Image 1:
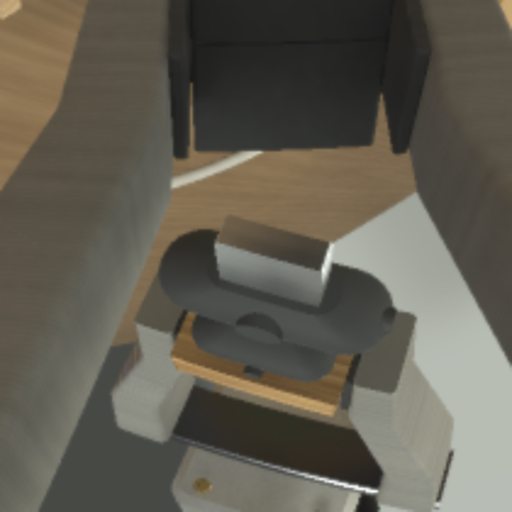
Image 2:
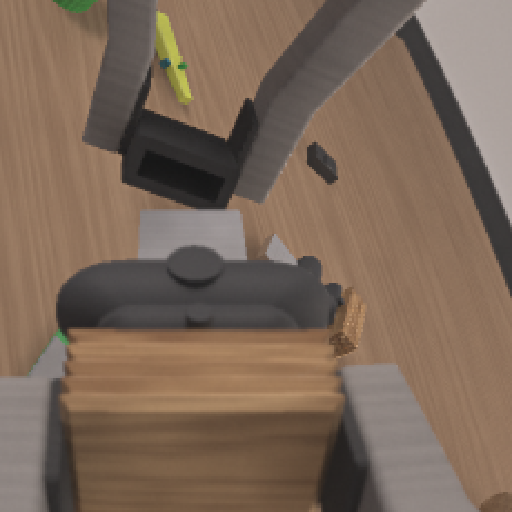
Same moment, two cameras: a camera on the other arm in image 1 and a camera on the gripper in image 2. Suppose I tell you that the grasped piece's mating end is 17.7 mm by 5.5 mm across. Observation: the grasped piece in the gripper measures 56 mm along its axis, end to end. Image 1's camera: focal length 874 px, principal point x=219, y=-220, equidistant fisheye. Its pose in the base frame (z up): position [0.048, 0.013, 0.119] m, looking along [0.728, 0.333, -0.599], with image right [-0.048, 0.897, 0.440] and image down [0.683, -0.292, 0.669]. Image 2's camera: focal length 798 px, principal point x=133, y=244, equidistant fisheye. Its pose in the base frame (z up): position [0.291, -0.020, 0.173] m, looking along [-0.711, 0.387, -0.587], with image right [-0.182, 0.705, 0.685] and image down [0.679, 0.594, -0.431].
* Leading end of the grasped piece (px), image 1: x=274, y=243
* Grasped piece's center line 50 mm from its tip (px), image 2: x=198, y=441
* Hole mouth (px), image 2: x=181, y=176
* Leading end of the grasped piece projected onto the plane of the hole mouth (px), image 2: x=181, y=176
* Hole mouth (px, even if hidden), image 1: x=281, y=120
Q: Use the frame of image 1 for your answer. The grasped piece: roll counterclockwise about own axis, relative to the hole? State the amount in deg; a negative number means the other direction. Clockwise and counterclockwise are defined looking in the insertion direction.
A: 22
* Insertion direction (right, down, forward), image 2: [0.00, -0.37, 0.93]
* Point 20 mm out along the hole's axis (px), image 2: x=187, y=207
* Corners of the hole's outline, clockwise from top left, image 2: x=146, y=149, x=225, y=178, x=215, y=203, x=136, y=174
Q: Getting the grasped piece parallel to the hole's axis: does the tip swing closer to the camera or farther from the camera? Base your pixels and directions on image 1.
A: Farther
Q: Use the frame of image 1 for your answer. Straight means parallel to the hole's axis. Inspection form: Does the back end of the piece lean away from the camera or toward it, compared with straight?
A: The back end leans 15° away from the camera.
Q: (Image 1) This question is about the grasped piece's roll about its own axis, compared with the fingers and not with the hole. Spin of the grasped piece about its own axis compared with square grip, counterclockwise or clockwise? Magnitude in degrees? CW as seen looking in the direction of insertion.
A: 0°
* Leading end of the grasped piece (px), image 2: x=190, y=222
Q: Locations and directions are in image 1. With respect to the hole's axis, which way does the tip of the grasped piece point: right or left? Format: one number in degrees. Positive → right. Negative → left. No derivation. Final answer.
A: -2
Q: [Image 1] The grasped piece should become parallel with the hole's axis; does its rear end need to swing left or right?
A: Left
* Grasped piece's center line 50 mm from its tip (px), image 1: x=274, y=330
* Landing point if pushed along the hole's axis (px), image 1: x=281, y=120
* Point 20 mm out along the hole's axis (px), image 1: x=276, y=212
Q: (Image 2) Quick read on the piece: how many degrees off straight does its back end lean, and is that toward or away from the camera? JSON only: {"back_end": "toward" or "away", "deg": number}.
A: {"back_end": "away", "deg": 14}
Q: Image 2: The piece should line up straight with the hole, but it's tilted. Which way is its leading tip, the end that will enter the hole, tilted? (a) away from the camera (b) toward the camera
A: b
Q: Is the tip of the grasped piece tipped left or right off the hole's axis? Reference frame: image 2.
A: Right
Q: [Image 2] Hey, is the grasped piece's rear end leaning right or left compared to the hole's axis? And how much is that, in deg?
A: Left, 5°
